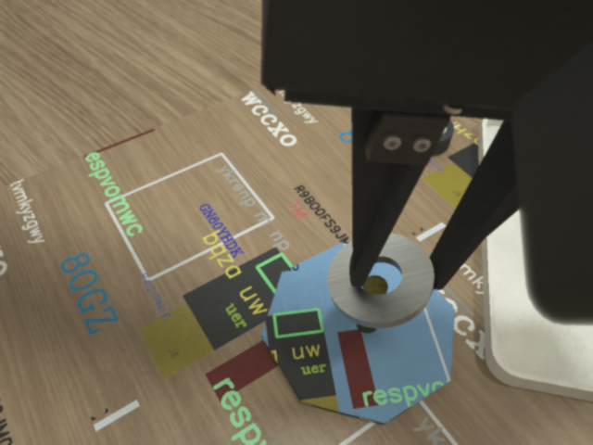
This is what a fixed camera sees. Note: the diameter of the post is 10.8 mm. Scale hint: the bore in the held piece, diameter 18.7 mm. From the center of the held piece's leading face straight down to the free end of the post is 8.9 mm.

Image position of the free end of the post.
x=375, y=285

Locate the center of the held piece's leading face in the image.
x=380, y=281

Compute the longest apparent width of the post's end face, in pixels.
25 px

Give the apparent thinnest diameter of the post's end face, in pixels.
21 px

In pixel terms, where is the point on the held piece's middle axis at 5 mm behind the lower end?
x=379, y=274

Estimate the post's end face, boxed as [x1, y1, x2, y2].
[363, 275, 388, 296]

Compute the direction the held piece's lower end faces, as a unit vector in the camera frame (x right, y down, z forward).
[0.21, 0.61, 0.76]

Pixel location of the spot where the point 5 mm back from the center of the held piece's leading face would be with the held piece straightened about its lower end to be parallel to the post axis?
x=381, y=274

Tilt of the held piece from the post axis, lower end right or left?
right

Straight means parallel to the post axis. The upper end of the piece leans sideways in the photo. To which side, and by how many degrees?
Left, 12°

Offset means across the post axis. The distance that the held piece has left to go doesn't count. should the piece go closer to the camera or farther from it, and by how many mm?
farther from the camera, 3.0 mm

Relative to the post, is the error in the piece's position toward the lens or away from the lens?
Toward the lens
